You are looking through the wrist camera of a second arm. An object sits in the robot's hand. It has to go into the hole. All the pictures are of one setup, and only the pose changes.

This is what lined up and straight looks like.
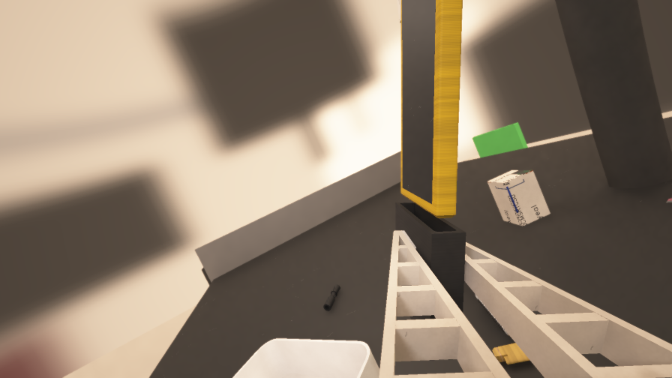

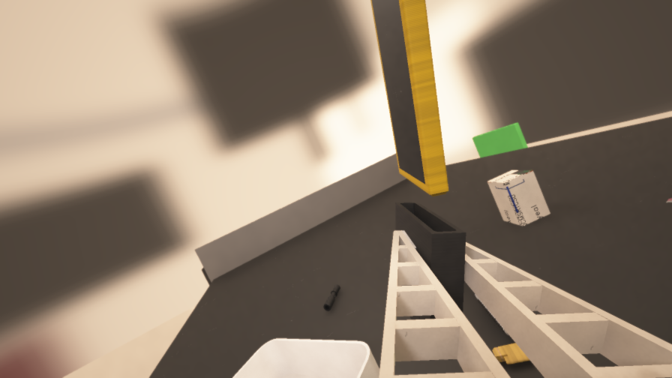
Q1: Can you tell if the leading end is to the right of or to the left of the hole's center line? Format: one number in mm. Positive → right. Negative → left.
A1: -1.5

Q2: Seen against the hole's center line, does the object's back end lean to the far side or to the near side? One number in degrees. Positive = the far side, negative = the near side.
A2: -8

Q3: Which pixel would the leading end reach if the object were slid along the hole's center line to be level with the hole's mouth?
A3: (419, 210)
